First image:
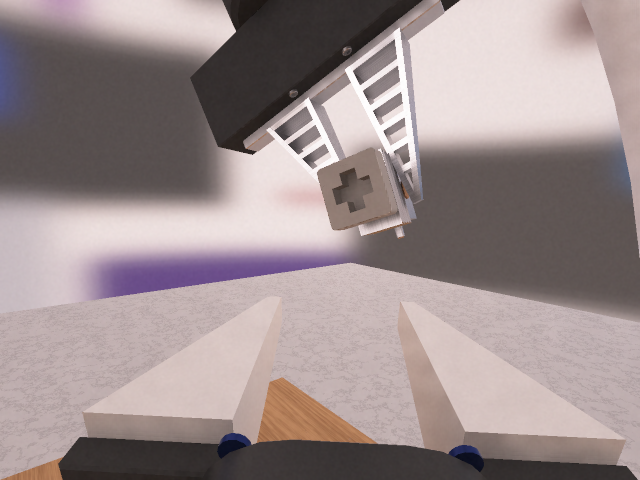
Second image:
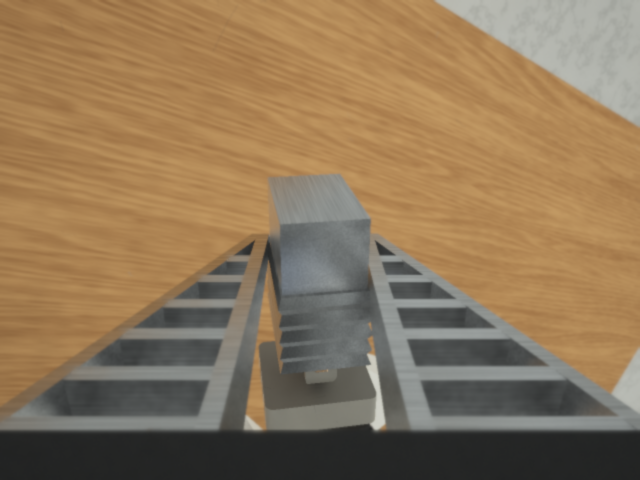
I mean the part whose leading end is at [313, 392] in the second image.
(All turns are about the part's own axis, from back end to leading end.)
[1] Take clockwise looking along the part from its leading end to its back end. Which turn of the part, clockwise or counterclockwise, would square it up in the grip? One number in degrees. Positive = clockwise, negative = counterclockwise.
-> -9

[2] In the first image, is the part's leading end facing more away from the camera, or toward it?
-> Toward

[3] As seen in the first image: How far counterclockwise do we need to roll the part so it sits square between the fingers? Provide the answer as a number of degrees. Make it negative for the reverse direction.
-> +9

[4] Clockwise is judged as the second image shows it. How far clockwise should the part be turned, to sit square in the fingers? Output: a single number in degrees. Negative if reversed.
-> +9
